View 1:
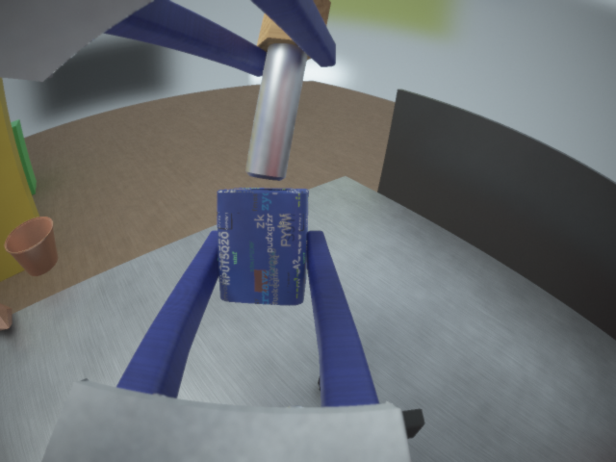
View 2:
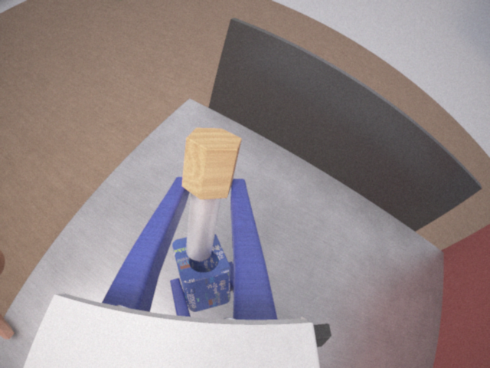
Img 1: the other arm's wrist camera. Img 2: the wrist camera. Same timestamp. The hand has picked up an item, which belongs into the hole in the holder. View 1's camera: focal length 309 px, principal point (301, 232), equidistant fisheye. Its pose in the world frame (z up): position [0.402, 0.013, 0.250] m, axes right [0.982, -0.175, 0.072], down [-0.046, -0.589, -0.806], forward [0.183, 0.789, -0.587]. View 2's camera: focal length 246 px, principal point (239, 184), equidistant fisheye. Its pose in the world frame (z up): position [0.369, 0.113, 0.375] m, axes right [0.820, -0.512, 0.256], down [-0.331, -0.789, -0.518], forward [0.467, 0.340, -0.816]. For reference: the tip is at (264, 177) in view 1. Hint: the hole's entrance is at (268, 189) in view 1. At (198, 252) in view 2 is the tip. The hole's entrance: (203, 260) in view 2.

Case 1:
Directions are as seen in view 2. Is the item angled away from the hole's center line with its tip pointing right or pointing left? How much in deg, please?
left, 9°
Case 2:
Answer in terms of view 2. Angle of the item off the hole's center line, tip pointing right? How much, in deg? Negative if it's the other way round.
-9
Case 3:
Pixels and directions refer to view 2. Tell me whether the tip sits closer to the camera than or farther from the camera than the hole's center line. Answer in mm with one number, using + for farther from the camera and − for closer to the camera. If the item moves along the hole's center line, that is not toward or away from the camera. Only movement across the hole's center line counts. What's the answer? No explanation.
4.4
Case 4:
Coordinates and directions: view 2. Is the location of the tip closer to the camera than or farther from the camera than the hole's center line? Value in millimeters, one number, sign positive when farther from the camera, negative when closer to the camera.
4.4
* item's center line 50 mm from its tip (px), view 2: (204, 205)
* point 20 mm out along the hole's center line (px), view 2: (201, 244)
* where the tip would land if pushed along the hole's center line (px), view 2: (199, 256)
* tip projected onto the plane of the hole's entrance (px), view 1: (264, 189)
